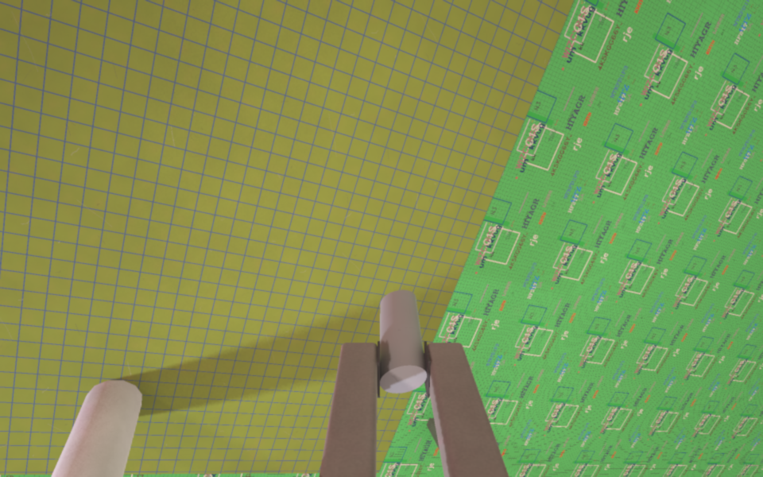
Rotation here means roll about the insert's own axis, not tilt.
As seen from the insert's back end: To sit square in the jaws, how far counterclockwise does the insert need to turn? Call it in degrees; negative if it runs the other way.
-20
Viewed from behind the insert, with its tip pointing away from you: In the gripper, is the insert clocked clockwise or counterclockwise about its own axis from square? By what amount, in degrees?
counterclockwise, 20°
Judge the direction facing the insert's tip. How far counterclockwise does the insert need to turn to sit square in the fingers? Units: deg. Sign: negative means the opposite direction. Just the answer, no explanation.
+20
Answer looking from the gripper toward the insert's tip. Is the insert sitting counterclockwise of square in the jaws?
yes
